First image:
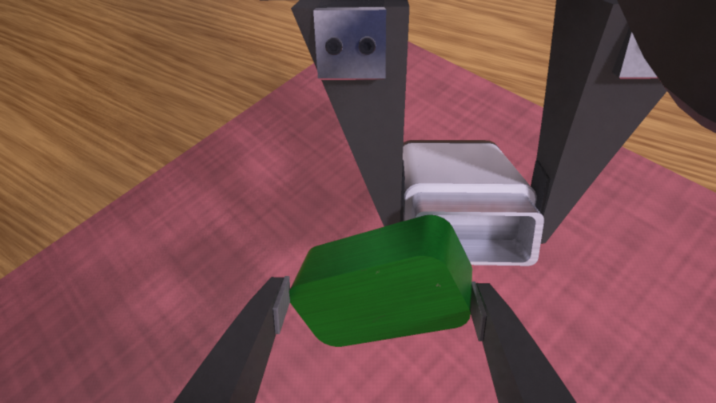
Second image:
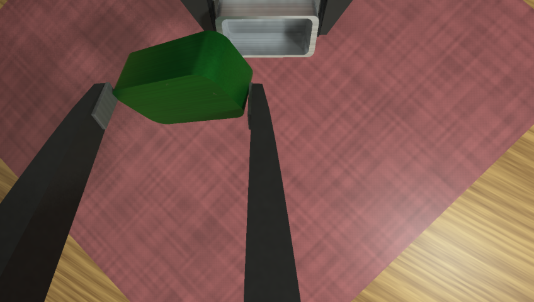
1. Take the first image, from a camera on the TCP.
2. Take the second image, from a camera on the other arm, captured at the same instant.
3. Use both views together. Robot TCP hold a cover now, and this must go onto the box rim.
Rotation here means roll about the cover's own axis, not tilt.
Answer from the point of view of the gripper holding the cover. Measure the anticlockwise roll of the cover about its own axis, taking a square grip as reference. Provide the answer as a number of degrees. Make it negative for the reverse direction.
28
